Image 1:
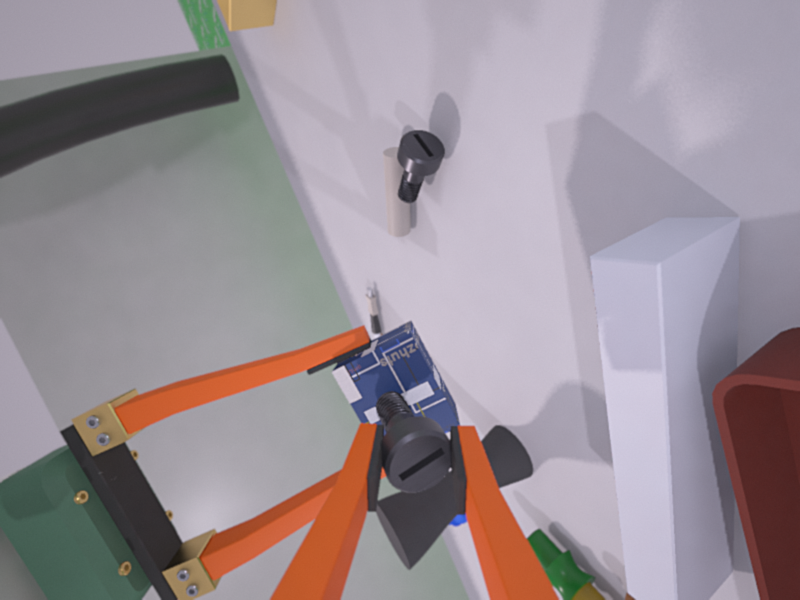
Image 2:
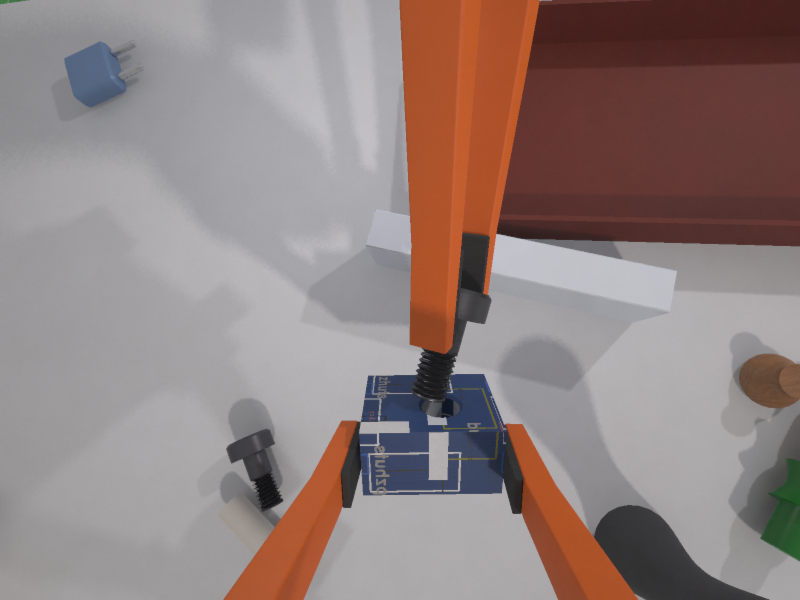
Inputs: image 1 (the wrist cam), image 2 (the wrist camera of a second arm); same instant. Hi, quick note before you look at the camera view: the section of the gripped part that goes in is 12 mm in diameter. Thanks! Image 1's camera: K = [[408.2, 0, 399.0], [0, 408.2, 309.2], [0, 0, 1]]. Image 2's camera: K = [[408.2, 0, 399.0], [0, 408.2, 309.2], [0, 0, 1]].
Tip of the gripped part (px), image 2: (427, 396)
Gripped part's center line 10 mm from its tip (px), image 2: (435, 366)
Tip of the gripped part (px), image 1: (389, 404)
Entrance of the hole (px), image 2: (440, 404)
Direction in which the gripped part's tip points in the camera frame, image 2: [-0.25, 0.96, 0.09]
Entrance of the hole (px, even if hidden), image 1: (393, 410)
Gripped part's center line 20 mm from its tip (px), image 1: (405, 433)
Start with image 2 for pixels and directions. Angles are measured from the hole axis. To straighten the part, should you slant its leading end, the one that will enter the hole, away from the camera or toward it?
away
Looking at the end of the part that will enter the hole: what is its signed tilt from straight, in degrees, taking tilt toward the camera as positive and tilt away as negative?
15°
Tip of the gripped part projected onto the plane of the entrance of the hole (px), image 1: (390, 401)
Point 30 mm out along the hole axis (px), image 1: (388, 449)
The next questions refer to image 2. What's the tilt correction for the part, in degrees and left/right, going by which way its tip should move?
14° right
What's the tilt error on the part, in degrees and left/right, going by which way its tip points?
14° left
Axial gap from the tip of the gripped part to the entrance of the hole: 3.0 mm
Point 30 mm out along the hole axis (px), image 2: (442, 319)
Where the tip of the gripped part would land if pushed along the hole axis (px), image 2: (427, 403)
